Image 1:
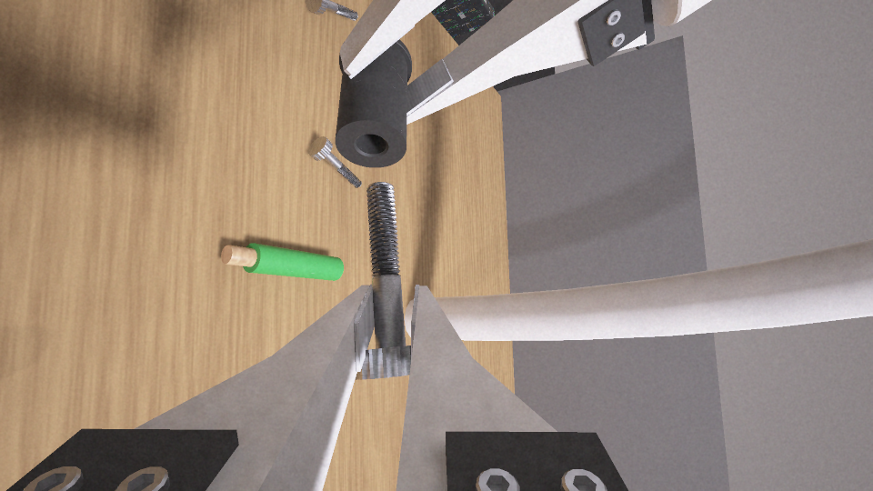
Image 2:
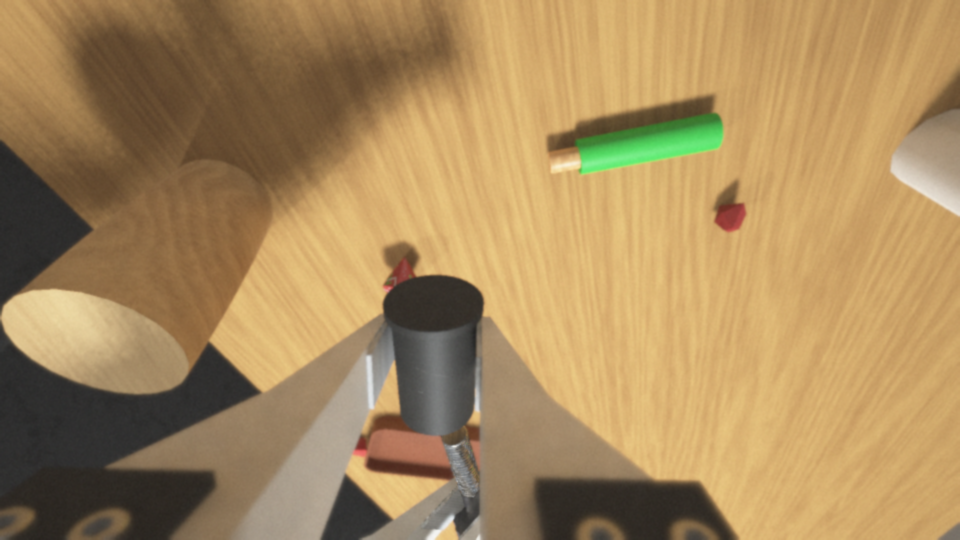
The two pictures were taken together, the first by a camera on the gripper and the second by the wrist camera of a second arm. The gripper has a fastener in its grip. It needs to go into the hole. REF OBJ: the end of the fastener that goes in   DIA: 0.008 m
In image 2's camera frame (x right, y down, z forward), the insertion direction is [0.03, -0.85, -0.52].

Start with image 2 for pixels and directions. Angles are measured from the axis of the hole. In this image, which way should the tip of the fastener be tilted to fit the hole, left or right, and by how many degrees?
Right, 11 degrees
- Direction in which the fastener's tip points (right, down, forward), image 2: [-0.17, -0.83, -0.54]
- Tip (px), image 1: (380, 187)
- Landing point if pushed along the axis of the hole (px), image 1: (381, 154)
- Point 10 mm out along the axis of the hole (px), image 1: (369, 174)
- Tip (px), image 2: (454, 434)
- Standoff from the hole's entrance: 12 mm
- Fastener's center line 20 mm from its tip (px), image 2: (466, 473)
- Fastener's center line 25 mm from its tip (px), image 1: (385, 272)
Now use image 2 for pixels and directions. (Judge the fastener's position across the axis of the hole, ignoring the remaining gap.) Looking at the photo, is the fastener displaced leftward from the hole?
No
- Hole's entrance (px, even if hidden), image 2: (437, 404)
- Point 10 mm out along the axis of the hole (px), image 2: (438, 429)
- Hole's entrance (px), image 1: (371, 146)
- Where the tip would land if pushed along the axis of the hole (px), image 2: (453, 405)
